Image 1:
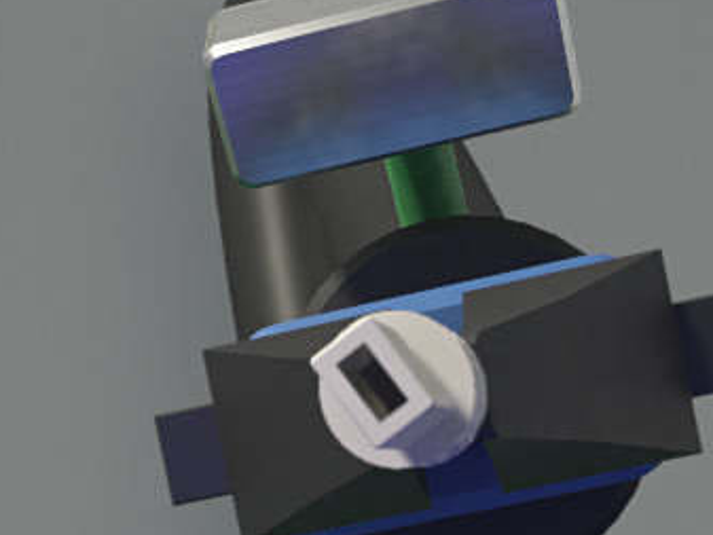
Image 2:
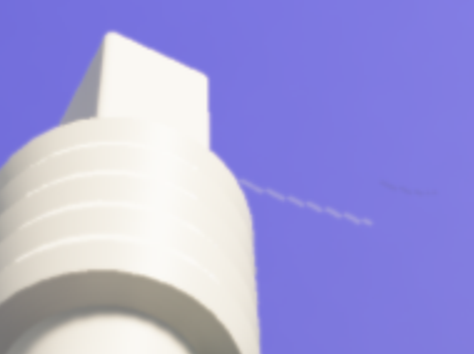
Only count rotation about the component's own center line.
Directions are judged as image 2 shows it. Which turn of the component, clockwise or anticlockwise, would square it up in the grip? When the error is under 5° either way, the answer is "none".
anticlockwise
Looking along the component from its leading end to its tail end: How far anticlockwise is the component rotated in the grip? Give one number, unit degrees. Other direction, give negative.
26
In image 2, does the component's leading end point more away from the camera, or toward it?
away
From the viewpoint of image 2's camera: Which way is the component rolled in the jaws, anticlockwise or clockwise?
clockwise
